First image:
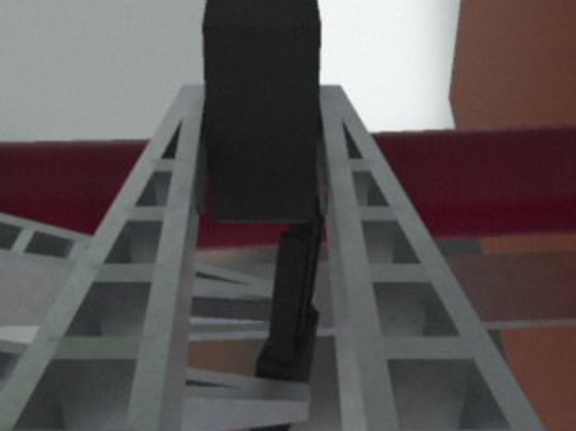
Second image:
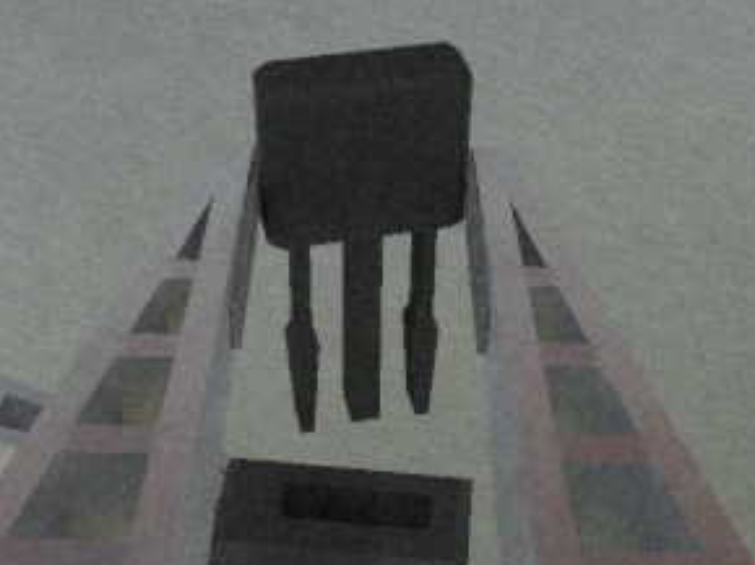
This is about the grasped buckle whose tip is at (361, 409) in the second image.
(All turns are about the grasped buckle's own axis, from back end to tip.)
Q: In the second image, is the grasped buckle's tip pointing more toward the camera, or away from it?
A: Away
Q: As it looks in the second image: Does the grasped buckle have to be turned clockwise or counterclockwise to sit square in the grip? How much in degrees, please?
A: Clockwise, 13 degrees
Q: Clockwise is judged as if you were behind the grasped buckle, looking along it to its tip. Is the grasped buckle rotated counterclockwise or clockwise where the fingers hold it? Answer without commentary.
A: Counterclockwise
